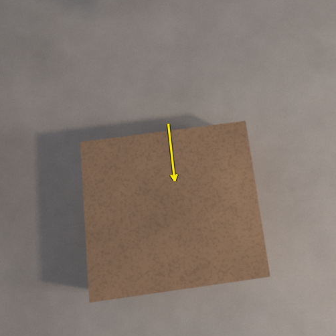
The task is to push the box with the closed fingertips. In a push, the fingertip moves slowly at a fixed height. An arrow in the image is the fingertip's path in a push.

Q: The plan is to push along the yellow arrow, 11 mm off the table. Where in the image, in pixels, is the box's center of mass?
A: (176, 210)

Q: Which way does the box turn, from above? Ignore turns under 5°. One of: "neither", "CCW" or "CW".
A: neither
